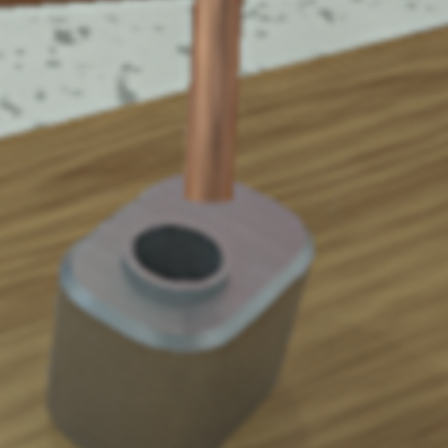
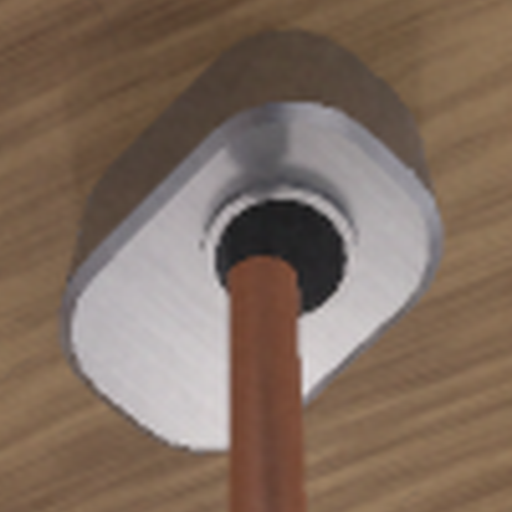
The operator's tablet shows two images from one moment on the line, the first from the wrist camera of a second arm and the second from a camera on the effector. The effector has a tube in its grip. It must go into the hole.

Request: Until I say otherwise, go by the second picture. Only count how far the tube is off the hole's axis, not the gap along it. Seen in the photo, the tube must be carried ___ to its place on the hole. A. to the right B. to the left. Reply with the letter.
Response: A
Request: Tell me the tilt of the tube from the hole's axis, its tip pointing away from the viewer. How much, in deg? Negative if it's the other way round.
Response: -24.3
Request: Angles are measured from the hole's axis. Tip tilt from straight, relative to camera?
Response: 24.3° toward the camera.
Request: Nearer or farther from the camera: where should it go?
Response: farther
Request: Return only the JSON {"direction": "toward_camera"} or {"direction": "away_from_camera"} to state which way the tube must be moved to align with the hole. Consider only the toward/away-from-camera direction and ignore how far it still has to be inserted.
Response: {"direction": "away_from_camera"}
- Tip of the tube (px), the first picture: [207, 197]
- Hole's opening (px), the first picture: [177, 253]
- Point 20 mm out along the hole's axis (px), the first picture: [196, 154]
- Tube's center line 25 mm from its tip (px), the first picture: [216, 36]
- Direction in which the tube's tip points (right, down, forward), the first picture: [-0.01, 0.97, 0.23]
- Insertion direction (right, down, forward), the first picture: [-0.04, 0.79, 0.61]
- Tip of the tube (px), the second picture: [262, 280]
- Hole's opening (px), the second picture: [280, 259]
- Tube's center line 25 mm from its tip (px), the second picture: [266, 466]
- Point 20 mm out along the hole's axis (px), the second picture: [282, 332]
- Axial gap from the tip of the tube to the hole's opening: 14.4 mm
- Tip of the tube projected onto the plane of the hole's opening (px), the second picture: [262, 231]
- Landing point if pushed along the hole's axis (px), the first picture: [193, 267]
